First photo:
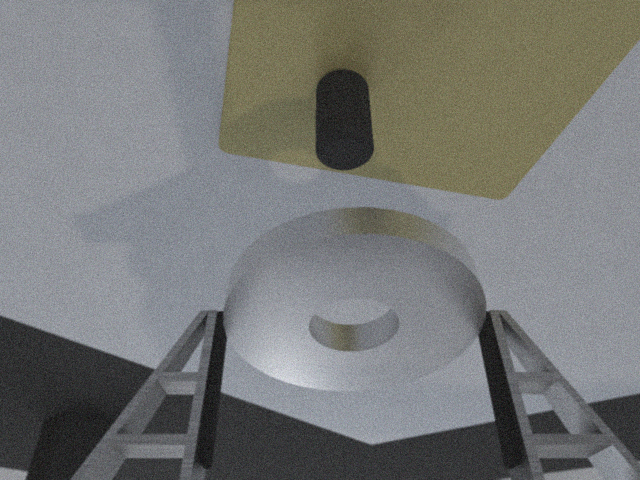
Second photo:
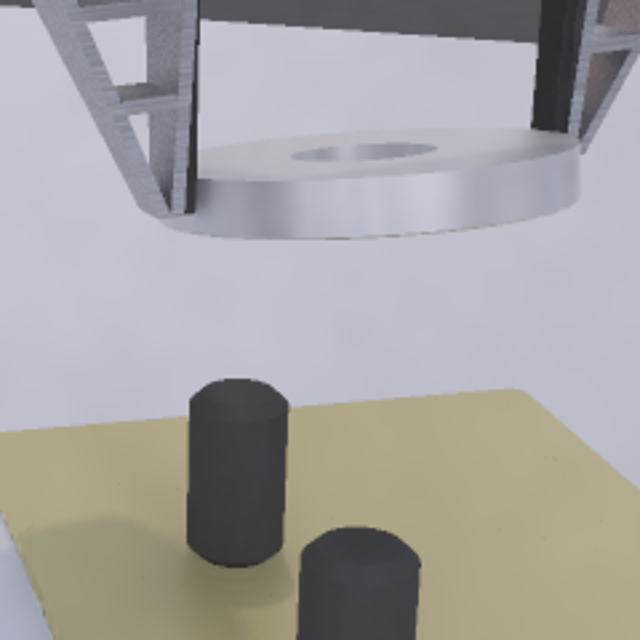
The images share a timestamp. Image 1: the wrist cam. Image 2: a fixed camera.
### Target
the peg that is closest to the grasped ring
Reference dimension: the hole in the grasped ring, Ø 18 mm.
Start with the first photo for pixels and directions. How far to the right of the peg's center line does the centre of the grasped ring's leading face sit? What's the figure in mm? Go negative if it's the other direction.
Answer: 0
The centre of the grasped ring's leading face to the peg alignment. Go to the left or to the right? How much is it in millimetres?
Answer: 0 mm
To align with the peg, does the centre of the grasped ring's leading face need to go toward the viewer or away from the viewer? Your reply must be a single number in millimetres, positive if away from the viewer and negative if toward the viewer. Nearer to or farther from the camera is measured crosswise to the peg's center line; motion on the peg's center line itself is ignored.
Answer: 3
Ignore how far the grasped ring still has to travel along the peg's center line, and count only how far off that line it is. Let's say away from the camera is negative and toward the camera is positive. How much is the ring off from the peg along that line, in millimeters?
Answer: +3 mm
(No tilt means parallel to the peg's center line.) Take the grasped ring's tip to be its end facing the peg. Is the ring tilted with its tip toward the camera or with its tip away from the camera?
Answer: It's tilted 9.3° with its tip away from the camera.
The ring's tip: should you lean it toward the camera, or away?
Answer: toward
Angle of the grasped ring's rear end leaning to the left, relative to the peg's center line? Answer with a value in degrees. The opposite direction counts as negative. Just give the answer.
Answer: -1.4
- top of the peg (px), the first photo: x=344, y=155
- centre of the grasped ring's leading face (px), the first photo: x=351, y=299
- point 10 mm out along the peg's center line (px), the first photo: x=346, y=183
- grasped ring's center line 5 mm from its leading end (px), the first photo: x=353, y=318
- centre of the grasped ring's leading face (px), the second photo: x=365, y=207
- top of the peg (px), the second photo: x=360, y=545
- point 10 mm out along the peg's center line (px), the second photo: x=364, y=476
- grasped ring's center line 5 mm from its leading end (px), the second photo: x=363, y=167
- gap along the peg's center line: 46 mm
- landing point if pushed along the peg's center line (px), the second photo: x=347, y=535
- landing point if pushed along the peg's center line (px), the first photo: x=345, y=146
